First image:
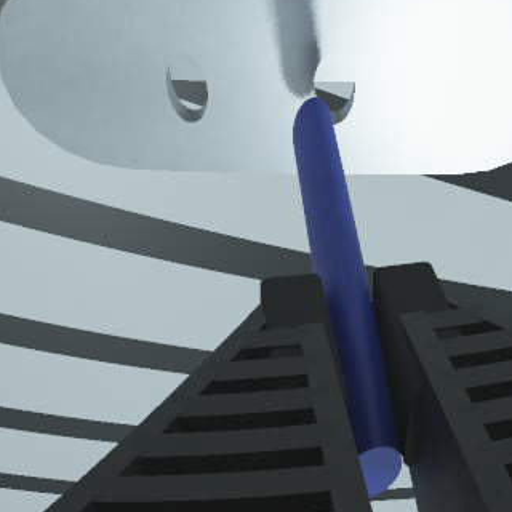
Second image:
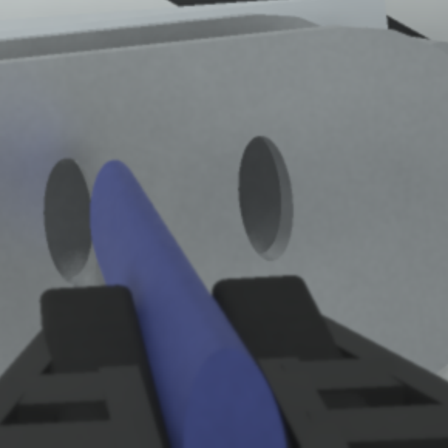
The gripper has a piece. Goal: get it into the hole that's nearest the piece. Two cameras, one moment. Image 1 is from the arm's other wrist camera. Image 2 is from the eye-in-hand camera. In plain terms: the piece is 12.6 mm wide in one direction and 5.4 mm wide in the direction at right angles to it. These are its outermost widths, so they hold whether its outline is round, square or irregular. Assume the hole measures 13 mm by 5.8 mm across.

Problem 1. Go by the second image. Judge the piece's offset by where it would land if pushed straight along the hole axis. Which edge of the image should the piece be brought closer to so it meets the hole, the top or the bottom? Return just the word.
bottom
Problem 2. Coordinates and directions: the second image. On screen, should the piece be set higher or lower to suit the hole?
lower
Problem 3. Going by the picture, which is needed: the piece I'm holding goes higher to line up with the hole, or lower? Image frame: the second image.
lower
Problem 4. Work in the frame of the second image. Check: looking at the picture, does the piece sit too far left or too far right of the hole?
Too far right
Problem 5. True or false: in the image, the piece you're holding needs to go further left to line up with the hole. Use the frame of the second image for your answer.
True
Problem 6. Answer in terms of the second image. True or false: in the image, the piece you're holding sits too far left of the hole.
False
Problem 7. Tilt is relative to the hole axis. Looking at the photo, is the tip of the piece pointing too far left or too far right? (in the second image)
It's pointing too far right.
